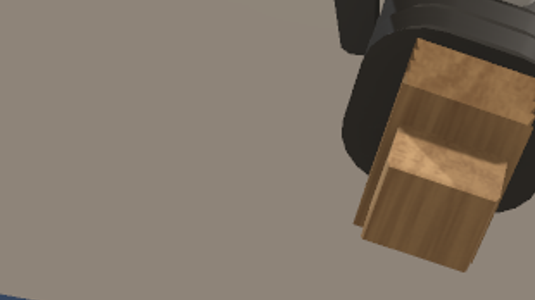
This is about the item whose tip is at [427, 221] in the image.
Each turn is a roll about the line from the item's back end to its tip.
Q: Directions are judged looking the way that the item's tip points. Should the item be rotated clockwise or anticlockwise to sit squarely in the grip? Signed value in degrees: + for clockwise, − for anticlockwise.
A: 17
